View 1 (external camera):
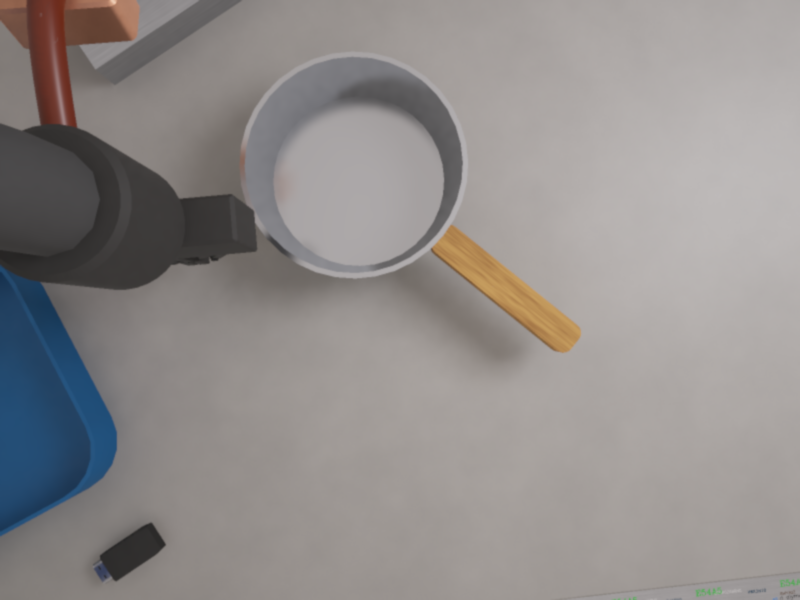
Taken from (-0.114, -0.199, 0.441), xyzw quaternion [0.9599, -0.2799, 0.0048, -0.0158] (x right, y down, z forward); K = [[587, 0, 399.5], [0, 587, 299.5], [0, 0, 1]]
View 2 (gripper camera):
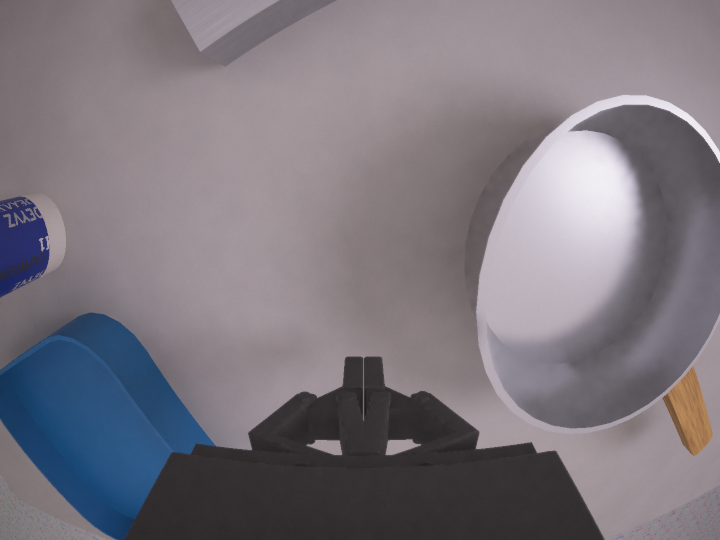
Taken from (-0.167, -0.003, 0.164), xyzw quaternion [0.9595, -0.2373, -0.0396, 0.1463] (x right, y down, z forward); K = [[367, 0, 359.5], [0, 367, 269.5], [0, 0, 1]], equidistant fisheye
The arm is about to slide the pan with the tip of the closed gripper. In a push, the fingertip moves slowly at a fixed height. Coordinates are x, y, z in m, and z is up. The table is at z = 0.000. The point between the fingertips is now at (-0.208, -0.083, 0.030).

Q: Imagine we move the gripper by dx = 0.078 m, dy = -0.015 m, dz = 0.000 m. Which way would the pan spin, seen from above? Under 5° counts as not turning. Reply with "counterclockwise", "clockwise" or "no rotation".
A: no rotation

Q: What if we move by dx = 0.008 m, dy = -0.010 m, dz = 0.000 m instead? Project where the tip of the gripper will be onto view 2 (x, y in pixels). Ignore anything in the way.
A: (391, 384)

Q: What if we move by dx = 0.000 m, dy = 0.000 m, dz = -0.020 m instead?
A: (363, 351)

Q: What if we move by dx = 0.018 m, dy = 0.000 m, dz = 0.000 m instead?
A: (400, 357)

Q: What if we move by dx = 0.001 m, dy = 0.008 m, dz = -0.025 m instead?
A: (356, 332)

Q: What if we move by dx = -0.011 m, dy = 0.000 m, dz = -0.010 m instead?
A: (342, 371)
